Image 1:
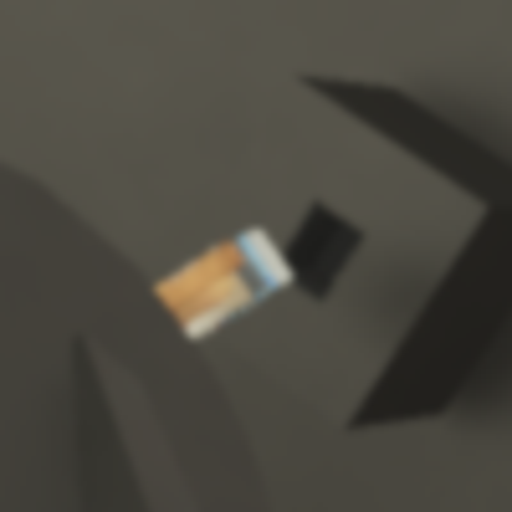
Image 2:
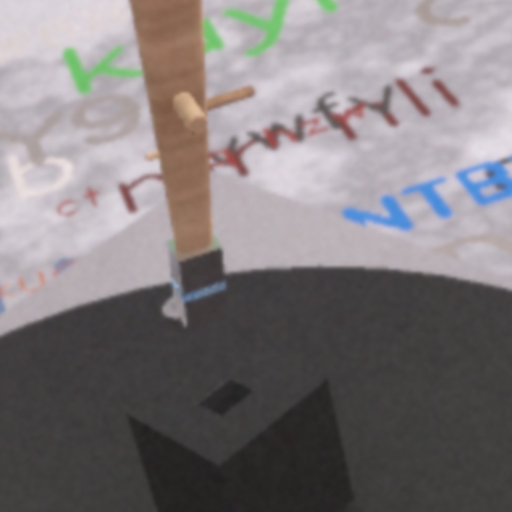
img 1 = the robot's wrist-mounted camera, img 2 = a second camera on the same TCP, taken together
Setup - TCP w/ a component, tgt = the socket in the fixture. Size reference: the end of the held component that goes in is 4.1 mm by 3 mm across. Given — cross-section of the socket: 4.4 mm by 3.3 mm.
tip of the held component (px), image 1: (244, 274)
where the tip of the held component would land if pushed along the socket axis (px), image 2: (226, 403)
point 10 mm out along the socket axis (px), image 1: (245, 252)

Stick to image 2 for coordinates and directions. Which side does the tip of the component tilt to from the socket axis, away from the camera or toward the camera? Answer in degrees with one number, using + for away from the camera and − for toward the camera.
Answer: 9.2

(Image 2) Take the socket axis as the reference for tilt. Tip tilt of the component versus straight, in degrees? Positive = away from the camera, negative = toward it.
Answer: +9.2°
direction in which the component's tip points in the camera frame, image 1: [0.39, -0.18, 0.91]
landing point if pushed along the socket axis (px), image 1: (324, 272)

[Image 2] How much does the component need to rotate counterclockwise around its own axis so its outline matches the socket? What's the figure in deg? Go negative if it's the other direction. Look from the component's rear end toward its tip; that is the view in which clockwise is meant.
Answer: 23.0

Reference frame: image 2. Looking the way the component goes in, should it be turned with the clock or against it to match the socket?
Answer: Against it
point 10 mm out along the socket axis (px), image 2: (203, 314)

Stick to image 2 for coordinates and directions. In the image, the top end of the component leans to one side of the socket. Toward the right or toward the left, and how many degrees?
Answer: Toward the right, 6.2°
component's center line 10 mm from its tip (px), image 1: (194, 298)

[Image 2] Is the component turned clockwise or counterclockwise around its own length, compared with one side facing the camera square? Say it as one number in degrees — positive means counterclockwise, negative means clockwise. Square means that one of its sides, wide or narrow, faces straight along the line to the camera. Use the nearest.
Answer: 16.9

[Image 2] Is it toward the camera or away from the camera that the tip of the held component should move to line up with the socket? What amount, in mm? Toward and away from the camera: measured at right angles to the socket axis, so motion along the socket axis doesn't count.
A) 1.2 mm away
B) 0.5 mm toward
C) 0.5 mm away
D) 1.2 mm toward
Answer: A

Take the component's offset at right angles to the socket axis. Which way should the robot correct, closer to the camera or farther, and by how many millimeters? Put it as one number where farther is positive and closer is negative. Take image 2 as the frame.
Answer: +1.2 mm
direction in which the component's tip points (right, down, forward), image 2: [0.15, 0.71, 0.69]
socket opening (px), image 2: (225, 396)
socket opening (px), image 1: (318, 252)
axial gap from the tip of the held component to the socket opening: 11.0 mm
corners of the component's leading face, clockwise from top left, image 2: (175, 310), (216, 296), (229, 317), (187, 331)
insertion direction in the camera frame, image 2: [0.27, 0.79, 0.56]
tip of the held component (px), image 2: (202, 313)
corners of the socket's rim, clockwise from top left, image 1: (315, 202), (362, 234), (320, 302), (274, 268)
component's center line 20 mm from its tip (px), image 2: (182, 143)

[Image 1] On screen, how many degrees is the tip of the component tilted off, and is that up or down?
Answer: 6.3°, up

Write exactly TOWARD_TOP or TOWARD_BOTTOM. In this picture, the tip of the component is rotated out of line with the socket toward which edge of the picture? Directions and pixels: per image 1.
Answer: TOWARD_TOP
